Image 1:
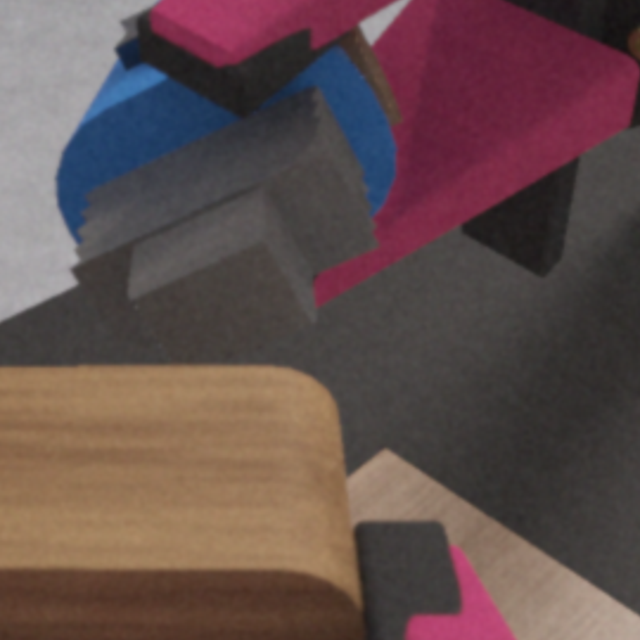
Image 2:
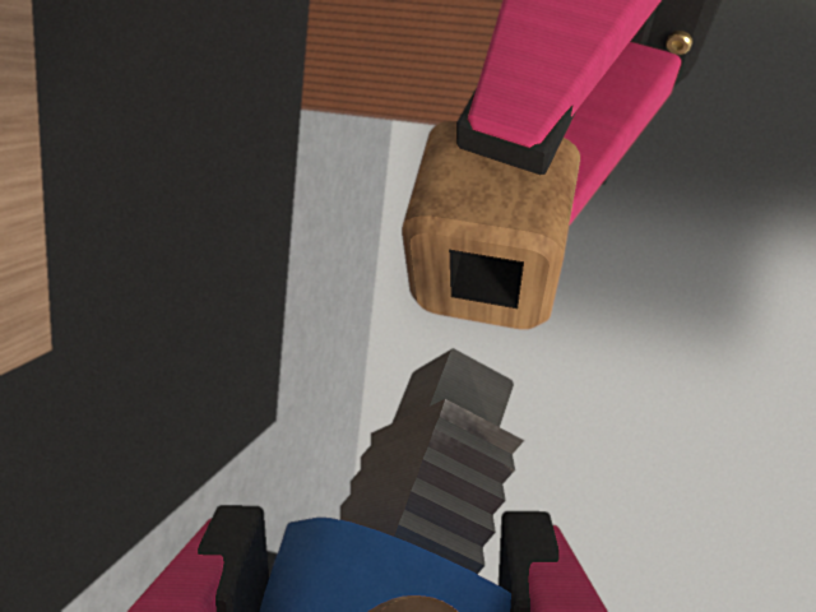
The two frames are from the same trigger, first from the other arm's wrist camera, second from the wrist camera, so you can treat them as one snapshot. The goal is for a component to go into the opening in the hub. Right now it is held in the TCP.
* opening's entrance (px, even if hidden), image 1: (167,461)
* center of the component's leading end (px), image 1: (222,311)
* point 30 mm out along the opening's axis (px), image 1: (174,218)
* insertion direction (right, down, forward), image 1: [-0.04, 0.51, -0.86]
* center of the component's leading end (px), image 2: (461,374)
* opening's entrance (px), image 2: (485,280)
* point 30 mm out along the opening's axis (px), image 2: (440,481)
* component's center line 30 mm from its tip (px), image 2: (376,606)
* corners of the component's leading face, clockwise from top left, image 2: (415,369), (453,347), (512,379), (469,398)
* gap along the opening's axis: 16.7 mm
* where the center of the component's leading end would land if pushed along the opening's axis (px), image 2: (485,266)
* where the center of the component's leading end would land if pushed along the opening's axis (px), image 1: (225,461)
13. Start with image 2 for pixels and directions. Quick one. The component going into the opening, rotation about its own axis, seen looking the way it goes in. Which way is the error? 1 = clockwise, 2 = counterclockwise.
1
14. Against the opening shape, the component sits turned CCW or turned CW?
CW
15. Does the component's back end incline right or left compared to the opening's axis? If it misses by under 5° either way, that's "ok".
left
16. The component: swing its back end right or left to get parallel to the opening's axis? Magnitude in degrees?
right, 7°
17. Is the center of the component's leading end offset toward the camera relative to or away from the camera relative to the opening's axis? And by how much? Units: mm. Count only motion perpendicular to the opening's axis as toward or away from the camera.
toward, 4.1 mm
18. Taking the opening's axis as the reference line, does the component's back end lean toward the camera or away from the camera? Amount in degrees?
0°
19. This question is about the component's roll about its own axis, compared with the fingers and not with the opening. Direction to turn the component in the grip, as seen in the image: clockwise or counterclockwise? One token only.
counterclockwise
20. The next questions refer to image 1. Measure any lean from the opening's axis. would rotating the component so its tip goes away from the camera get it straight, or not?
yes
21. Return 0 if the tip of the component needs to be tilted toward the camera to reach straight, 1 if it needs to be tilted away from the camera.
1
